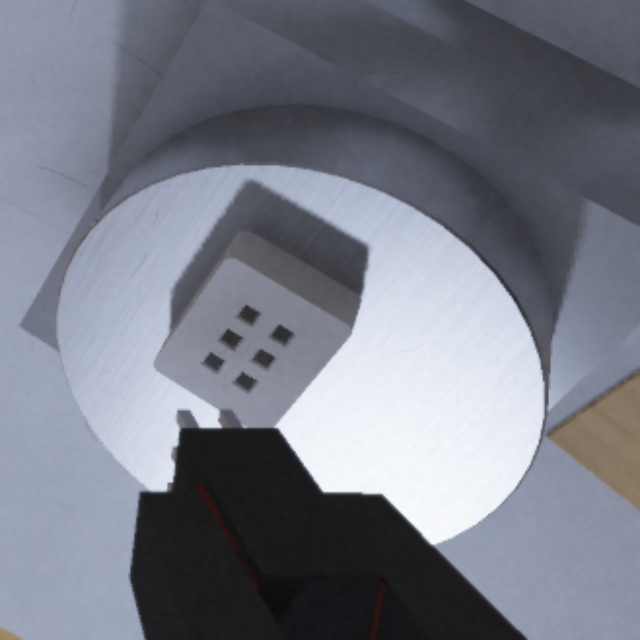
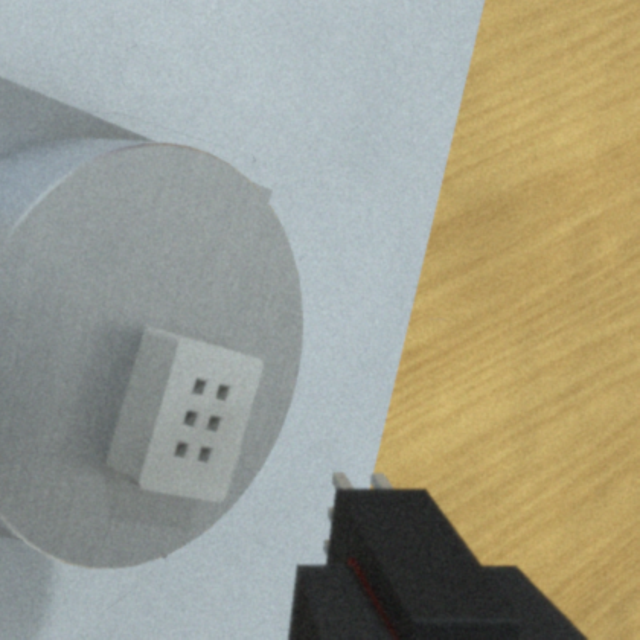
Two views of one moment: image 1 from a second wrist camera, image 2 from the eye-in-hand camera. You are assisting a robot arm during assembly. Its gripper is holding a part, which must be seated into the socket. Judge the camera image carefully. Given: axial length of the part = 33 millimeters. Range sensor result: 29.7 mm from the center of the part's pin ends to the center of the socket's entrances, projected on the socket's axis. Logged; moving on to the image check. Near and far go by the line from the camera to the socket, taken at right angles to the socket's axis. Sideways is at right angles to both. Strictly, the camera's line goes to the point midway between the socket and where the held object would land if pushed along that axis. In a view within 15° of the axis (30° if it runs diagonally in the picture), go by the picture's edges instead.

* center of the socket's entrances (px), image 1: [247, 349]
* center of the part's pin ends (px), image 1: [198, 452]
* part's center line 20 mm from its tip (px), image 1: [258, 558]
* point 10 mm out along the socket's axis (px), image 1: [230, 388]
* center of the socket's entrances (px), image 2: [203, 422]
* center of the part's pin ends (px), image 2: [352, 511]
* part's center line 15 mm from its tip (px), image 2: [392, 579]
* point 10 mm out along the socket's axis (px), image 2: [249, 440]
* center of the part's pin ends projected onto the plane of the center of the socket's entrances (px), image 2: [201, 448]
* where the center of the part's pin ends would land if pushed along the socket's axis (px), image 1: [253, 325]

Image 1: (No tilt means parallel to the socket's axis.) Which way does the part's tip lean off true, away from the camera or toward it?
Away

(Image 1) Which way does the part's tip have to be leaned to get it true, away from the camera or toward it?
Toward

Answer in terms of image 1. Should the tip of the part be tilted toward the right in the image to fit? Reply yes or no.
yes

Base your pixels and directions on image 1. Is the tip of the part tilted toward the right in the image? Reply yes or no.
no

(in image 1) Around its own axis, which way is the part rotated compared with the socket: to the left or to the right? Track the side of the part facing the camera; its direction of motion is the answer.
left

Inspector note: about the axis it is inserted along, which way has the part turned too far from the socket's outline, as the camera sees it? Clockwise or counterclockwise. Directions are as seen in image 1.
counterclockwise

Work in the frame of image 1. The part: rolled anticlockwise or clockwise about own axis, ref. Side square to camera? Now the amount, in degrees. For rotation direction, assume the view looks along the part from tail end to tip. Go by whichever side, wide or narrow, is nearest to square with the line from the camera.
32° clockwise

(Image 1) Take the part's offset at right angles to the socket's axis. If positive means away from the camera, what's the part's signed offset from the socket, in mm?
-4 mm

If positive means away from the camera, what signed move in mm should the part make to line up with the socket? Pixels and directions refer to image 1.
+4 mm

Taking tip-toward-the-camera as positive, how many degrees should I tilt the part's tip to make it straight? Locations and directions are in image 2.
24 degrees

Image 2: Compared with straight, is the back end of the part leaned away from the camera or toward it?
Toward the camera
